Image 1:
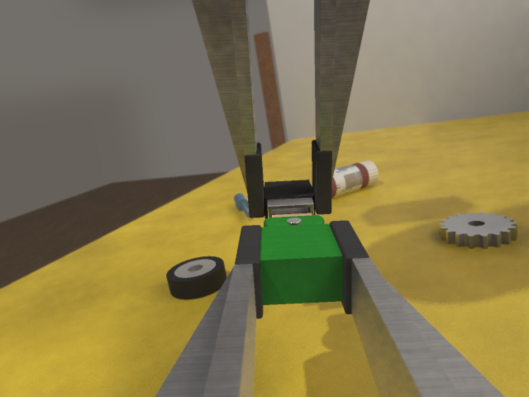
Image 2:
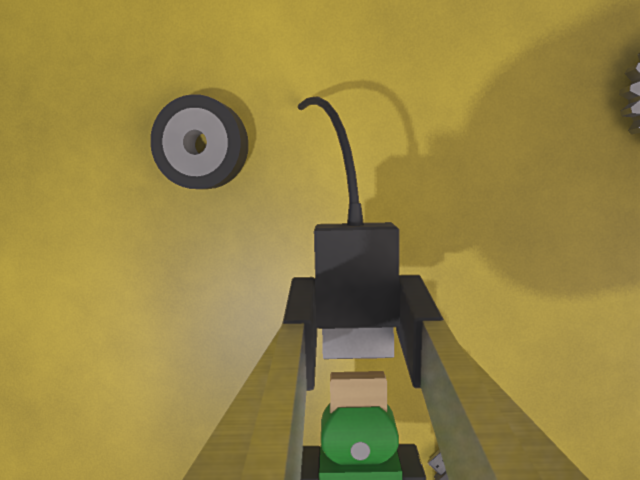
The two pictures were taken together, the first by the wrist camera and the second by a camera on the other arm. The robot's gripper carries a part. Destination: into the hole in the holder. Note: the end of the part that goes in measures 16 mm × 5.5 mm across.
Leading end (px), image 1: (291, 220)
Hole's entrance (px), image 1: (290, 214)
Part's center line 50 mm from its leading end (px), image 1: (301, 277)
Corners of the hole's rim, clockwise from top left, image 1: (271, 209), (310, 207), (310, 220), (272, 222)
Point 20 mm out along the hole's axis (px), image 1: (293, 231)
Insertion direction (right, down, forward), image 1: [-0.01, -0.27, 0.96]
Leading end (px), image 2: (357, 375)
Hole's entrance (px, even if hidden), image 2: (357, 353)
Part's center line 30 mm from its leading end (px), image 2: (359, 472)
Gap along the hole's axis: 0.0066 m
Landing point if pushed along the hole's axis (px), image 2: (357, 353)
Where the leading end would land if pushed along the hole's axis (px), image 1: (290, 214)
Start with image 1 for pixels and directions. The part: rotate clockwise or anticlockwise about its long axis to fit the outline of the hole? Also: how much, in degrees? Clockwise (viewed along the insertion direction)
0.0°
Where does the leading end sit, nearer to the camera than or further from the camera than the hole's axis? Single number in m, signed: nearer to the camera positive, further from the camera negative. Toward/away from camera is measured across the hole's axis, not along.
0.0000
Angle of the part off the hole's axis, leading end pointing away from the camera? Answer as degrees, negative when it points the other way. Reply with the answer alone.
0.0
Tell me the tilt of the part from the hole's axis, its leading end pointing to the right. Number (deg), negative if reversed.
0.0
